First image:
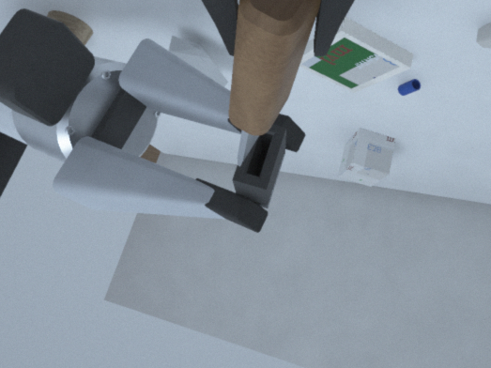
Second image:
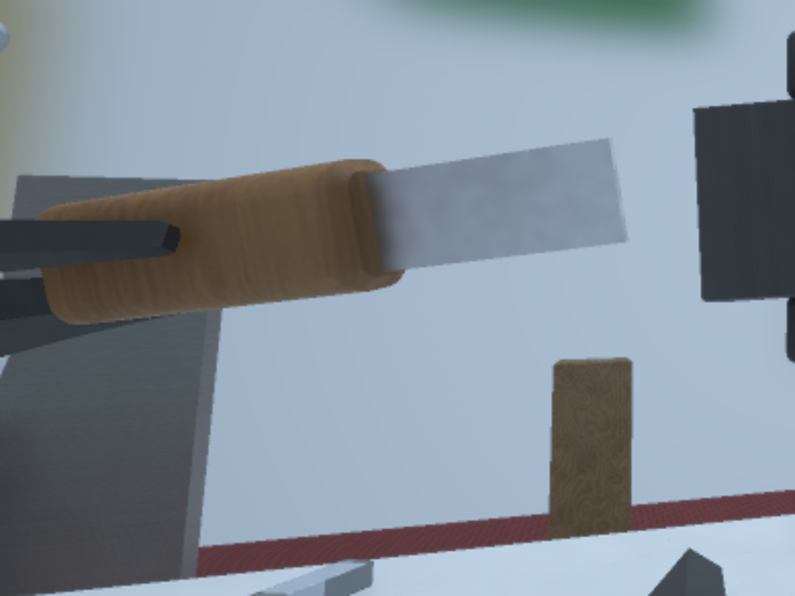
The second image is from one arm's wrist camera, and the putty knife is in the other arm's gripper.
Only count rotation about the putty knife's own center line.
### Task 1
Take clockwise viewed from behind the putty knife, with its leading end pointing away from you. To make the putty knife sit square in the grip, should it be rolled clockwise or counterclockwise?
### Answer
Counterclockwise
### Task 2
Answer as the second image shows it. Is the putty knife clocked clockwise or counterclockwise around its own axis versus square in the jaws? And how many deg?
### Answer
Counterclockwise, 28.8°
